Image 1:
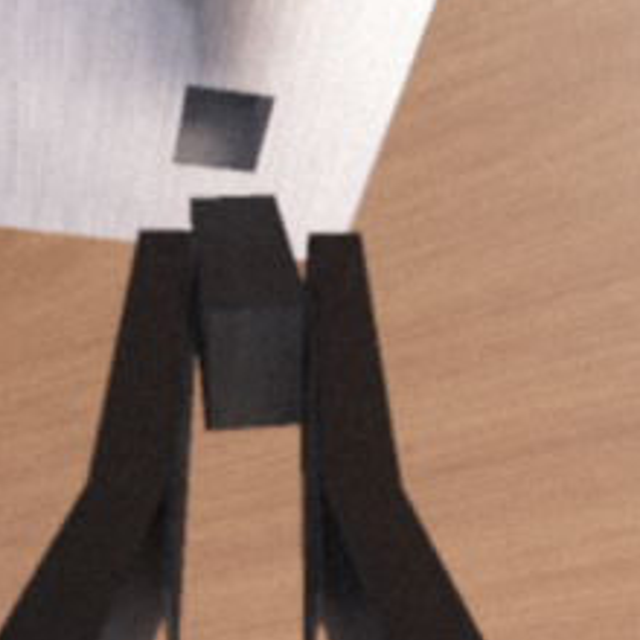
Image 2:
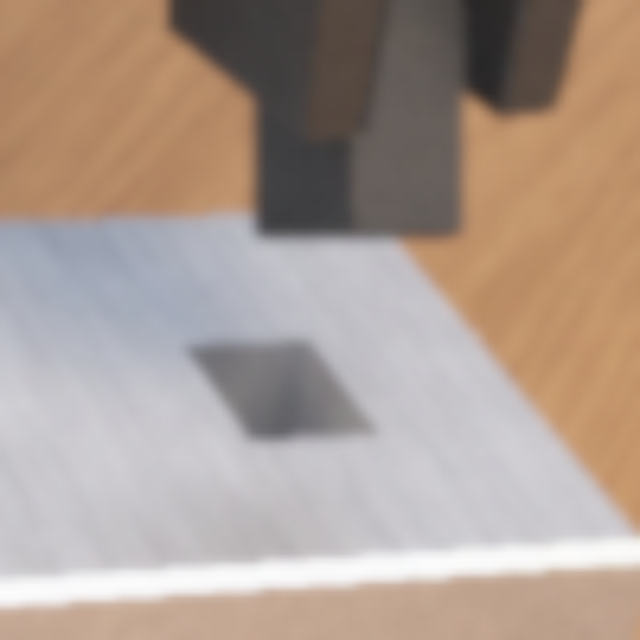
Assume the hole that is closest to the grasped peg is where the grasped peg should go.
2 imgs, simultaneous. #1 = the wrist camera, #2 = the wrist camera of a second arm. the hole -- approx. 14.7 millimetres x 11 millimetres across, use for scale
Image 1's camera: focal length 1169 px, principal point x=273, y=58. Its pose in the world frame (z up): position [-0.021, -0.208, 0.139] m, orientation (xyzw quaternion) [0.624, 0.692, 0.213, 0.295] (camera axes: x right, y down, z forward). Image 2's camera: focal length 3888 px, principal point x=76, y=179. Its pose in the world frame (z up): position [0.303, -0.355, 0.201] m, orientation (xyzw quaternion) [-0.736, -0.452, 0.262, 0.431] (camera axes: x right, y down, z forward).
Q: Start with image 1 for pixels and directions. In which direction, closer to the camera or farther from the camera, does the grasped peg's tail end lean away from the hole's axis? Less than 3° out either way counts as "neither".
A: closer
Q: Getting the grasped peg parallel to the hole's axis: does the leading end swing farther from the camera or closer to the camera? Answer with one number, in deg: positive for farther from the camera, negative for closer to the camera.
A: -28.5
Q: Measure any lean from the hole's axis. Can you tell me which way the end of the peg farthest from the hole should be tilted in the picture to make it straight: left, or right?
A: Left
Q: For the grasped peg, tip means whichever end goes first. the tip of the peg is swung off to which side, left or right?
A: left
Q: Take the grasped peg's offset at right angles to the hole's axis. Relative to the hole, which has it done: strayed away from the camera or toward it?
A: away
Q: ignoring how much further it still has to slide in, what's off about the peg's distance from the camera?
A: it's too far
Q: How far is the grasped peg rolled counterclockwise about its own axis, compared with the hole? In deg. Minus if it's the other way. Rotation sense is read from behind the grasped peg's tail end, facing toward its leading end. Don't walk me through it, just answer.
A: +9.1
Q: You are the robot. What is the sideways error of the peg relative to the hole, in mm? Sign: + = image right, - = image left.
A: +1.7 mm
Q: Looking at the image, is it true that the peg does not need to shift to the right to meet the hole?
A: Yes
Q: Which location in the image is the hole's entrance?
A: x=222, y=130
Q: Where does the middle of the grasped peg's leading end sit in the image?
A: x=232, y=247
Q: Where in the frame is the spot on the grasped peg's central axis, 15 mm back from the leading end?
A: x=244, y=306
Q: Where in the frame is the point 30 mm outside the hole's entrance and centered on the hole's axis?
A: x=214, y=339
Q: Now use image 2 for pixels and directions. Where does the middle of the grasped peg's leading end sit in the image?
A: x=357, y=239
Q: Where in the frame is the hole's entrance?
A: x=280, y=389
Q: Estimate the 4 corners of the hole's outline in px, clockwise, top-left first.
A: x=181, y=345, x=309, y=339, x=381, y=435, x=249, y=442
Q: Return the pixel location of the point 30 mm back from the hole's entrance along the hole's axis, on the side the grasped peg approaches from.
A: x=348, y=41
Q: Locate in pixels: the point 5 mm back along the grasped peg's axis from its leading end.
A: x=357, y=173
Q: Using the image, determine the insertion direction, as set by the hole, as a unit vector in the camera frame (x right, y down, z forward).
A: [-0.15, 0.88, 0.44]
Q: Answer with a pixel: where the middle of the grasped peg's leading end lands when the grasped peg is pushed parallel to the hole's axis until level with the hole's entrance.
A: x=323, y=411
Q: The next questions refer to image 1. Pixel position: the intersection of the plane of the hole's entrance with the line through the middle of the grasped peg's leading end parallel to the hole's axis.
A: x=235, y=151
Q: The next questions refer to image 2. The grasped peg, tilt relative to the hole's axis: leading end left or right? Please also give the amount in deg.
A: 11.8° right
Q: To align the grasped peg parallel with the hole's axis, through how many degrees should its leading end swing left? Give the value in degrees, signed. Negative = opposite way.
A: +11.8
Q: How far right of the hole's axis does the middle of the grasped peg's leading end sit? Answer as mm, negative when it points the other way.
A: +3.6
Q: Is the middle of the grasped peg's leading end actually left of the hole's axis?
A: no
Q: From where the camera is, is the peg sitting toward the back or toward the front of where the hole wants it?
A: front
